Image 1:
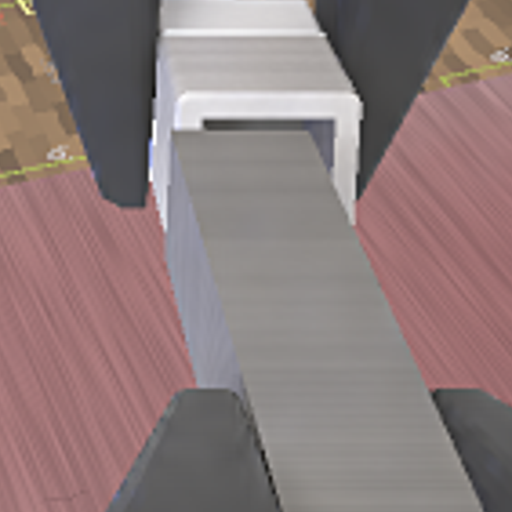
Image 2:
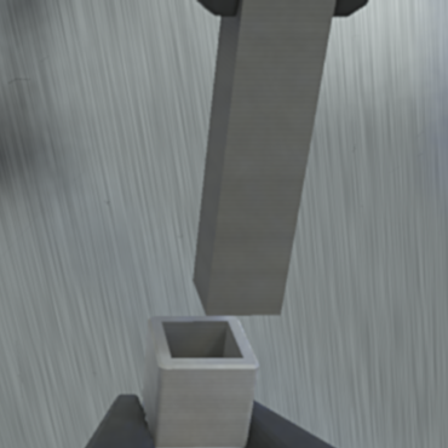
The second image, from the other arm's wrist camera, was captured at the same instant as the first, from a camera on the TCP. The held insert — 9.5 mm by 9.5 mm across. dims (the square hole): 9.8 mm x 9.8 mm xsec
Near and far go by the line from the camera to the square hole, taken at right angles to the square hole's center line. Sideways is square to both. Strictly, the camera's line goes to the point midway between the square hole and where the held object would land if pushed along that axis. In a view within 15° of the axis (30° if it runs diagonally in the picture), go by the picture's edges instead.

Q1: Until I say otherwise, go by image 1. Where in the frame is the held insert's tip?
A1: (236, 194)

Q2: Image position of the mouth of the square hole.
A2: (265, 181)

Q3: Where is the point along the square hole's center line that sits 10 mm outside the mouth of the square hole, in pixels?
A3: (286, 236)

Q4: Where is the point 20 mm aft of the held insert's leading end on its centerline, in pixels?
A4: (280, 321)

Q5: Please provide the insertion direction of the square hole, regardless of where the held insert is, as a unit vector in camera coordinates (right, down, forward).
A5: [-0.01, -0.32, 0.95]

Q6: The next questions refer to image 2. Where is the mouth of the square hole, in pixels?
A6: (200, 339)

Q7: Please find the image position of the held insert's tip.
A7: (234, 297)

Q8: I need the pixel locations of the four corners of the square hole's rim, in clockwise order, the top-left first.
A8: (161, 321), (228, 321), (244, 358), (171, 358)

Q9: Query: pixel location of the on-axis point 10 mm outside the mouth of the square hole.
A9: (208, 275)

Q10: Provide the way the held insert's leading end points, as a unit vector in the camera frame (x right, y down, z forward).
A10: [-0.01, 0.88, 0.48]

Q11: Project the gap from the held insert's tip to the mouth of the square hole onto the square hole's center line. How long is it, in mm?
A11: 7.9 mm

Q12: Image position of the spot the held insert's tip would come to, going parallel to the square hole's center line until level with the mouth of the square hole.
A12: (227, 347)

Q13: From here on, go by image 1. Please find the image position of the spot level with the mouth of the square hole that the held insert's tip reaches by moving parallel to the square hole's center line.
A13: (221, 152)

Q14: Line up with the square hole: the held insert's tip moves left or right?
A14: Right

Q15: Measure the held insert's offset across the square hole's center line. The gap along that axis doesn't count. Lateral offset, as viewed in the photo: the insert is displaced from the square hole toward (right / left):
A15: Left

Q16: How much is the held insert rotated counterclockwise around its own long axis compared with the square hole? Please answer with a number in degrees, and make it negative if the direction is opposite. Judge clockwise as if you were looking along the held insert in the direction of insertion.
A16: 0

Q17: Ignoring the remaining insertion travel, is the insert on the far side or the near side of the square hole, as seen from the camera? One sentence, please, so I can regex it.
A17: It is on the near side.

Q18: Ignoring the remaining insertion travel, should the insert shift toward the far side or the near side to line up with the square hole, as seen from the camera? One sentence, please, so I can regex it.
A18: It should shift toward the far side.
